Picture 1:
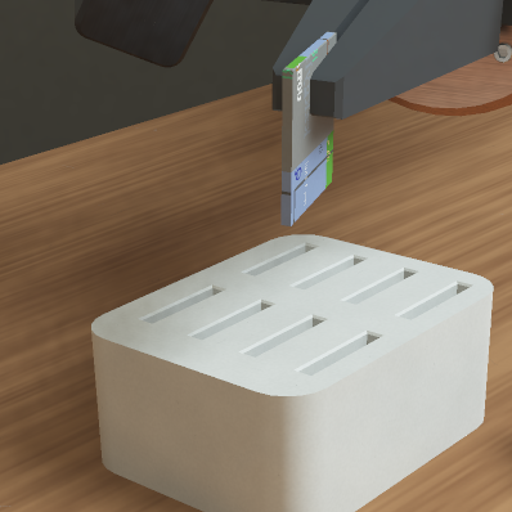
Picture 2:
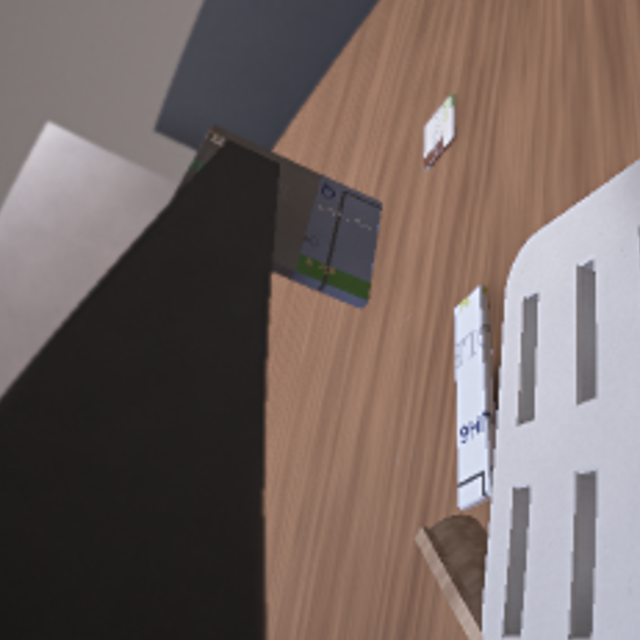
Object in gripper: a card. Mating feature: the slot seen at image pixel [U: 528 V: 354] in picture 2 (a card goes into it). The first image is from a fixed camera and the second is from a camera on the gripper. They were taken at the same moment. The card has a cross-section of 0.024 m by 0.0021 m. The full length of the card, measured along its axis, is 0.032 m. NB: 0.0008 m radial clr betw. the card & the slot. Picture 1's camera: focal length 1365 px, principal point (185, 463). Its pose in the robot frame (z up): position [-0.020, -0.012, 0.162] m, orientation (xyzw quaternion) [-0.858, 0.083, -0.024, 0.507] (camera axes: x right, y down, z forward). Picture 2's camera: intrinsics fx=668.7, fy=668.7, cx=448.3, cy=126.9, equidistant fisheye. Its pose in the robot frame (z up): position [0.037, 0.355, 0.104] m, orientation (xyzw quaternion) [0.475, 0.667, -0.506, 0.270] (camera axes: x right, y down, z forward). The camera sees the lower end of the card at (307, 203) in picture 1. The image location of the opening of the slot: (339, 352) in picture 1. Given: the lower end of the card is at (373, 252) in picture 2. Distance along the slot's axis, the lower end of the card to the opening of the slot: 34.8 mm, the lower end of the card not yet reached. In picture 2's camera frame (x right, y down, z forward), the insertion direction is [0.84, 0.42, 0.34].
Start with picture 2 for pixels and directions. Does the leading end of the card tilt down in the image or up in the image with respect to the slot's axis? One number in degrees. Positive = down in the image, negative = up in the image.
+1

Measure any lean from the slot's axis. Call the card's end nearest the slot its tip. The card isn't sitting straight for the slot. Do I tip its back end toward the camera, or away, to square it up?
Toward

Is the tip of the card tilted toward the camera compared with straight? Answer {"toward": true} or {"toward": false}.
{"toward": true}

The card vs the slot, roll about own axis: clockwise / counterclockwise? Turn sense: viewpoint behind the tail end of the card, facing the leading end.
counterclockwise
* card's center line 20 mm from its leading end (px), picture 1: (309, 109)
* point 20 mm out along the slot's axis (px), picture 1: (340, 266)
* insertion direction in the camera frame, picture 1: [0.04, 0.87, 0.48]
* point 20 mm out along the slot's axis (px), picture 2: (434, 323)
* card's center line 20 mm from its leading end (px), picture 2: (258, 201)
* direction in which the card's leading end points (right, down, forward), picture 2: [0.87, 0.42, 0.25]
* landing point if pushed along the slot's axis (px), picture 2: (544, 317)
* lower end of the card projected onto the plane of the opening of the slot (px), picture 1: (307, 356)

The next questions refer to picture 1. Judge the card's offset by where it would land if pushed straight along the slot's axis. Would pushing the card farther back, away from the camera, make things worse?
No

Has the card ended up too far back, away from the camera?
No

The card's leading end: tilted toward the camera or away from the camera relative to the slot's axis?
away

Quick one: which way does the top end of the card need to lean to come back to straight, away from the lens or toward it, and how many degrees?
Away from the lens, 6°
